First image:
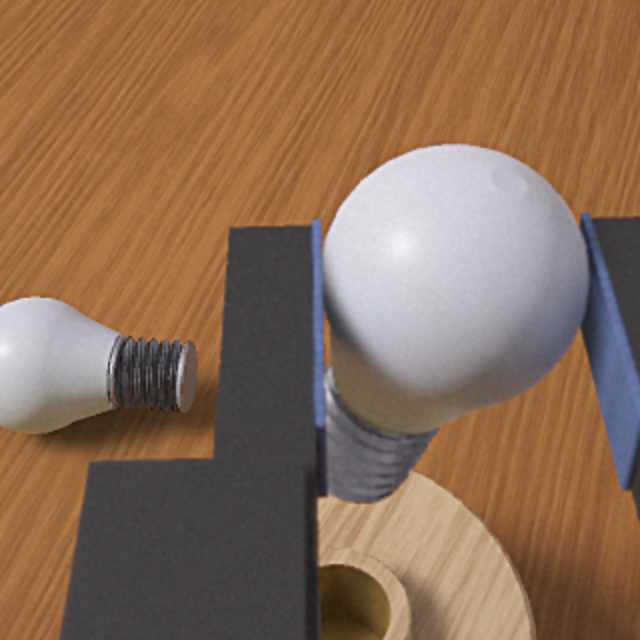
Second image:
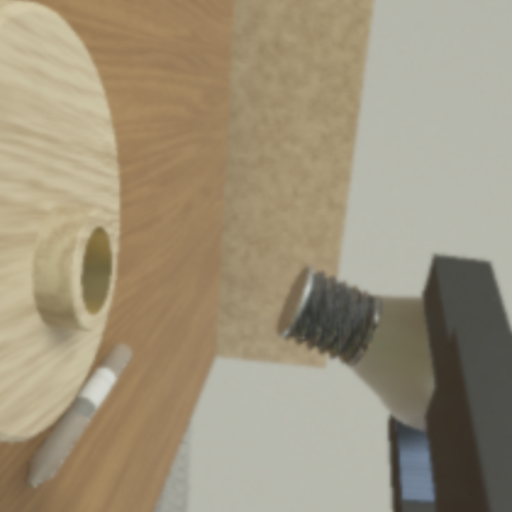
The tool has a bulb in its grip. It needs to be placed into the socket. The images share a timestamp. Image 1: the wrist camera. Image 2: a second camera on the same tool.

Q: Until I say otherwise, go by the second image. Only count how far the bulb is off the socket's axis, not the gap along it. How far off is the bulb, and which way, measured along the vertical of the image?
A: 1 mm toward the bottom
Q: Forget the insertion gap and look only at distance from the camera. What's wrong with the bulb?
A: Too far from the camera.
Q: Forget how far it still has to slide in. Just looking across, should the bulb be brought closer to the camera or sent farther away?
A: closer
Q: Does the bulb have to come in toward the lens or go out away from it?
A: in
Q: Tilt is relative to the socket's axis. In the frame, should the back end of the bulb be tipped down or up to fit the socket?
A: up
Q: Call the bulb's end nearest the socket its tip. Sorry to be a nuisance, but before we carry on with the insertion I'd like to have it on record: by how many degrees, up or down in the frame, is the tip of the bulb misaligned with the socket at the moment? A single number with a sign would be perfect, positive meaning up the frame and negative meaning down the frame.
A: +16.7°
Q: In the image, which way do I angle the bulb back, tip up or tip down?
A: Tip down
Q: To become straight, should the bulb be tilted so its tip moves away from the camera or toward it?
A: It should be tilted so its tip moves away from the camera.
